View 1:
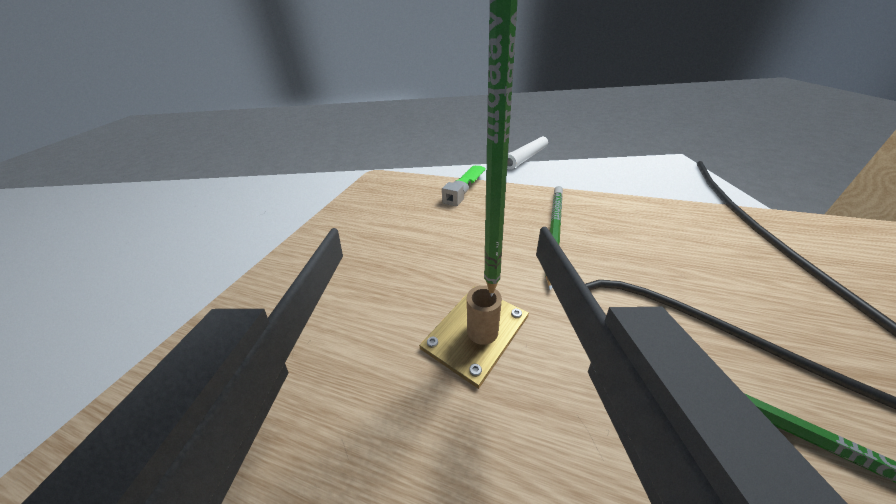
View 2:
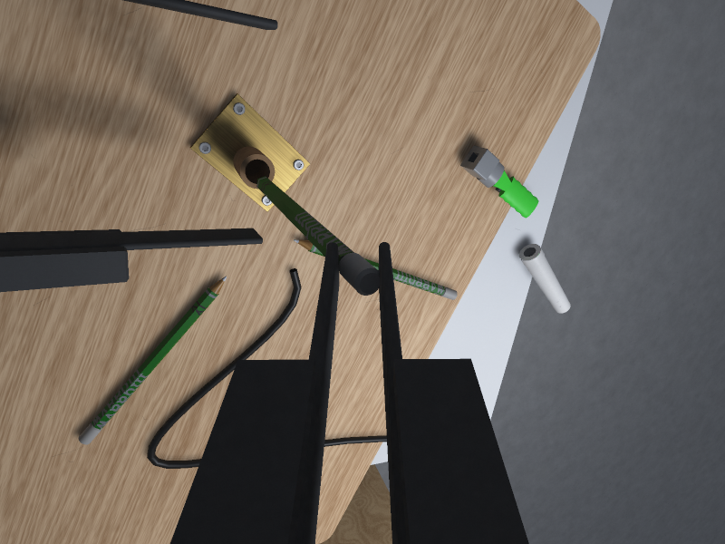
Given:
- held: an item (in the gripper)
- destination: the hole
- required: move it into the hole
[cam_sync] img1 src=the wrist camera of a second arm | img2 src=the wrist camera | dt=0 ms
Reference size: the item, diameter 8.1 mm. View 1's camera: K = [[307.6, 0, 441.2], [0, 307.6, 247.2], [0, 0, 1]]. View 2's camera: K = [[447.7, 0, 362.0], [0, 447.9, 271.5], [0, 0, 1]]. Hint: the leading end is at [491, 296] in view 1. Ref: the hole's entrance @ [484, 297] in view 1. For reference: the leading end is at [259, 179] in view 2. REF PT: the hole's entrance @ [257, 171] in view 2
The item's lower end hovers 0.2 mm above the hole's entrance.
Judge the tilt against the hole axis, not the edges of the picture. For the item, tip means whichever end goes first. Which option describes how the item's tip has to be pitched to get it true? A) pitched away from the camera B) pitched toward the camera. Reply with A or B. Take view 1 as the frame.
A

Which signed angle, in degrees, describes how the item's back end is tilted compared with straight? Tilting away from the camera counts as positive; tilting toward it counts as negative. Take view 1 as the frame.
+2°

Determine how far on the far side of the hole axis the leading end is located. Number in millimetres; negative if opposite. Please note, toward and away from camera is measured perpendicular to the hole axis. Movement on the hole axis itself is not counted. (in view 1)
1.5

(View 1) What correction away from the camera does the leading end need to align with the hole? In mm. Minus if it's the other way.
-1.5

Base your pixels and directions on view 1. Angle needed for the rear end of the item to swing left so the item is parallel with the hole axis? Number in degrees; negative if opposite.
-1
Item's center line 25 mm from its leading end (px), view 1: [493, 258]
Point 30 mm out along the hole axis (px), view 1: [486, 253]
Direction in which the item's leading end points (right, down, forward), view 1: [0.07, 0.80, 0.59]
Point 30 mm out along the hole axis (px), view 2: [268, 183]
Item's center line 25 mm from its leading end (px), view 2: [269, 189]
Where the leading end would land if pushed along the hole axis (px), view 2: [259, 179]
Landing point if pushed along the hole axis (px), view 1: [491, 296]
